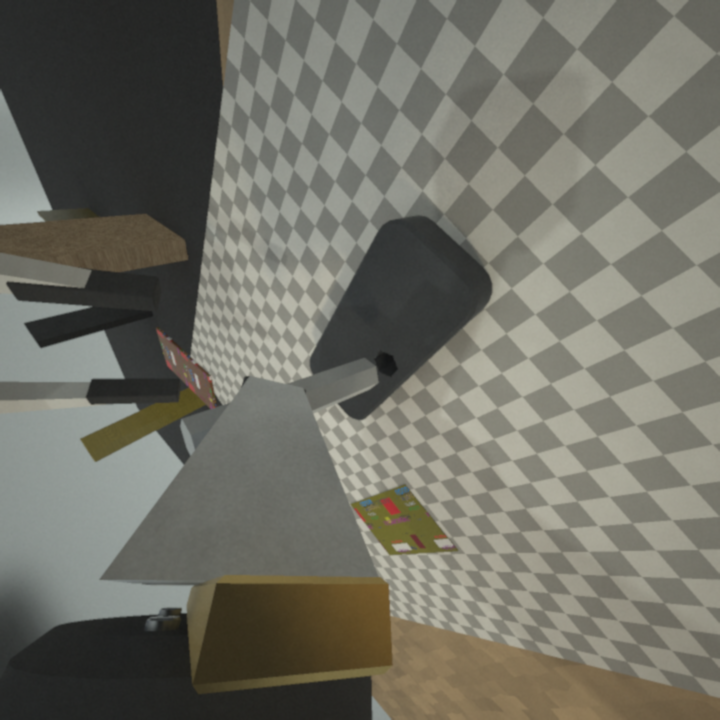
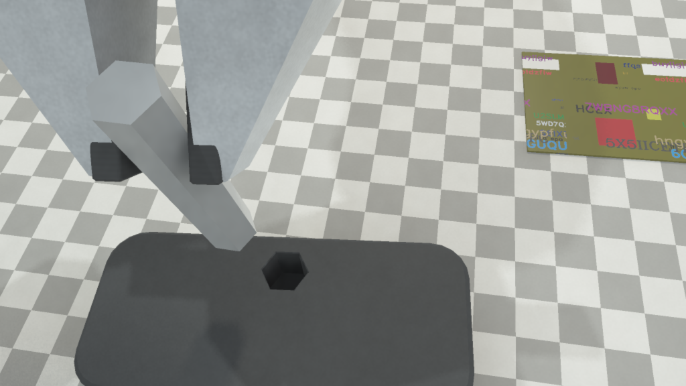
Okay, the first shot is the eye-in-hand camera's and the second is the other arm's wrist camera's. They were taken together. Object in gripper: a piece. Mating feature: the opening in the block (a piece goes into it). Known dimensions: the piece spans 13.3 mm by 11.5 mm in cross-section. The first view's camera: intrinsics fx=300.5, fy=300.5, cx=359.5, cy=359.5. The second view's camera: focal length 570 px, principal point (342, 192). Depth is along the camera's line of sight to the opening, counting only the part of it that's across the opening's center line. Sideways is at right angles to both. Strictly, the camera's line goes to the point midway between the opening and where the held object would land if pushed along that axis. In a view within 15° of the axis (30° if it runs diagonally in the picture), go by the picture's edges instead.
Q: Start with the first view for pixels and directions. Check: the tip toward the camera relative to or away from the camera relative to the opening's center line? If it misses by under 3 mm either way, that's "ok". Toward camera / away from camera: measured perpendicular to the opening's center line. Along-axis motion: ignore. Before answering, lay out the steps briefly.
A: The first view: tip at (367, 373), opening at (385, 364)
The second view: tip at (233, 229), opening at (284, 270)
Let g be the gap along the axis, d the offset away from the first view's camera, and s the offset downward in the first view
s ≈ -1.4 mm
In the first view it looks 8.3 mm out along the axis: 0.7 g + 0.72 d = 8.3
In the second view it looks 14.8 mm out along the axis: 0.47 g - 0.47 d + 0.75 s = 14.8
Solving: g = 22.9 mm, d = -10.8 mm
Answer: toward
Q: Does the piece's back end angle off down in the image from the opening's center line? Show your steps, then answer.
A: Tip at (367, 373)
50 mm back along its center line: (248, 419)
If it were straight, that would be at (264, 447)
The difference has a component of 32.7 px up in the image
At about 3.35 px/mm, that's 32.7 / 3.35 = 9.8 mm
Its back end leans asin(9.8 / 50) = 11° that way, so its tip points down in the image
Answer: no
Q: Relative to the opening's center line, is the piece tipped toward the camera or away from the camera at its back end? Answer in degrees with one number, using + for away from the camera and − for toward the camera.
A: 0
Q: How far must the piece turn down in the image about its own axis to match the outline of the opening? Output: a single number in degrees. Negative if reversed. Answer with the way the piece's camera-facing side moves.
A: -7
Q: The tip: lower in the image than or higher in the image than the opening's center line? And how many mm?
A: higher, 1.4 mm
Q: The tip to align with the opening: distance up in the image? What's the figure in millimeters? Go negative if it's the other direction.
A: -1.4
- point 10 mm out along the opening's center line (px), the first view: (373, 373)
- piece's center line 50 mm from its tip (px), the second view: (161, 140)
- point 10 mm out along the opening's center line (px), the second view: (279, 254)
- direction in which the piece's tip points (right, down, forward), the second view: [0.09, 0.39, 0.91]
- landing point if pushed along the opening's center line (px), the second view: (249, 268)
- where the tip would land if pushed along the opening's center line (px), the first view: (397, 351)
